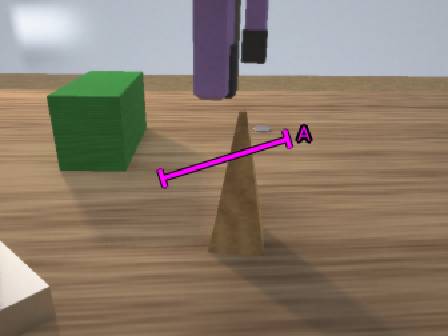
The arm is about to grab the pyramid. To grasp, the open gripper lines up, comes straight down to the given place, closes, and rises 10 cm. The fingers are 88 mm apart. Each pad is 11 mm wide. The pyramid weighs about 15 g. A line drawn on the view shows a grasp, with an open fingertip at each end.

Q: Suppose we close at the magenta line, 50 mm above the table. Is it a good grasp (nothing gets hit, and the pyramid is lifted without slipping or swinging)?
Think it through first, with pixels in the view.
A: Open fingertips: (162, 178) and (287, 139)
Way in: clear.
The fingers overlap it by 23 mm from their tips.
Width at the pads: 16 mm
Once gripped, the pads press on it about 15° from head-on.
Weight: about 15 g
Center of mass: (238, 207), 1 mm horizontally from the middle of where it's gripped
The pads can hold that.
Answer: Yes
